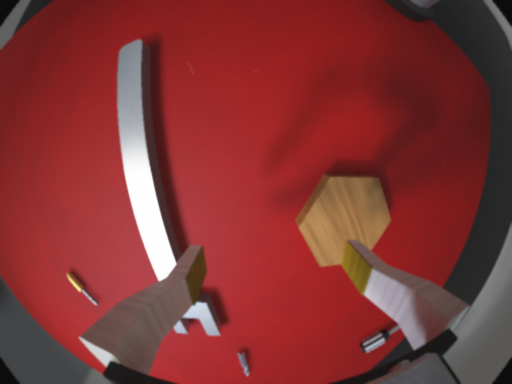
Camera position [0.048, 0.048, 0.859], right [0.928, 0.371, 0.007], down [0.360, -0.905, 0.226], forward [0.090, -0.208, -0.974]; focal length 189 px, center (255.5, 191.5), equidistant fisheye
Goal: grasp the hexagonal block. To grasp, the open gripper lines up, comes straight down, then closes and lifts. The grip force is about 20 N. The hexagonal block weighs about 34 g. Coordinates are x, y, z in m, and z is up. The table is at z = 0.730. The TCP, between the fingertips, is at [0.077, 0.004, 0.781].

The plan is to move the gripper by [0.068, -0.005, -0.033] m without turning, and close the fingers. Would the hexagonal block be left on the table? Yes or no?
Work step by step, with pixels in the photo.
Open fingertips: [305, 267] and [383, 256]
Their height above the table: 0.018 m
Way in: clear.
Between the pads: nothing. They close 0.005 m short of it.
Answer: Yes

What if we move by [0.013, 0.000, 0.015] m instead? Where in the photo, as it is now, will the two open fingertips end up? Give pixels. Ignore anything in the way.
[225, 286] and [373, 272]
